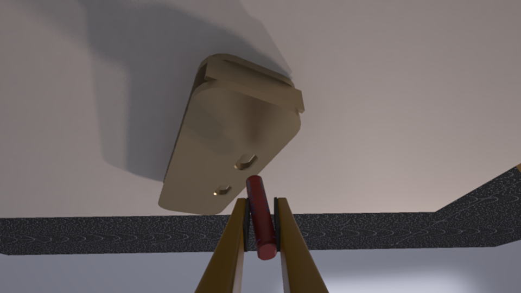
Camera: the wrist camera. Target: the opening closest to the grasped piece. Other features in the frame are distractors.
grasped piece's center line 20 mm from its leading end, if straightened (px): (254, 211)
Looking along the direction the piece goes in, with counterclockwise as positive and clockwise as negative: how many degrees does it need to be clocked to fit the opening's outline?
-26°
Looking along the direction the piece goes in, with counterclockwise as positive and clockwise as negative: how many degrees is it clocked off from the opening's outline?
26°
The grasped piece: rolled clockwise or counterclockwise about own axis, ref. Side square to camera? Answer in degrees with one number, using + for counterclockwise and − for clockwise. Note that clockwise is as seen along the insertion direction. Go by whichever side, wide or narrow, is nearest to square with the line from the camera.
-5
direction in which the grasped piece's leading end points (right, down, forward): [-0.18, -0.66, 0.73]
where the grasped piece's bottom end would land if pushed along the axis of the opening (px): (254, 160)
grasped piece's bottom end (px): (254, 184)
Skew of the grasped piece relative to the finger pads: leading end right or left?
left
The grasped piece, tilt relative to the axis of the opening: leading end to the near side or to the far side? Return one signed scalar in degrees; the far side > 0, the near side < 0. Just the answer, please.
+13
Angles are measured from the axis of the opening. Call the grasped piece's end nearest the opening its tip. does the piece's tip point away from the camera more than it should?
yes
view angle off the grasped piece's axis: 52°
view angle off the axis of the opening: 59°
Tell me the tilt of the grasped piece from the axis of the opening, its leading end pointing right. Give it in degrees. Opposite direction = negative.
-9
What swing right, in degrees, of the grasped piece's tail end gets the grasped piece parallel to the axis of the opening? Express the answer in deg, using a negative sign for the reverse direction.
-9
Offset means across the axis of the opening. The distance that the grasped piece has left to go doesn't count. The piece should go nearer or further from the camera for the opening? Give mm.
Further, 2 mm.
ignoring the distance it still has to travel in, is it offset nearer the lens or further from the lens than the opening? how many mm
nearer the lens, 2 mm
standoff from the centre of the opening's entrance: 20 mm
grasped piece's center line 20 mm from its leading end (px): (258, 208)
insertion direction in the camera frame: [-0.02, -0.81, 0.58]
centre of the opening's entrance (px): (245, 162)
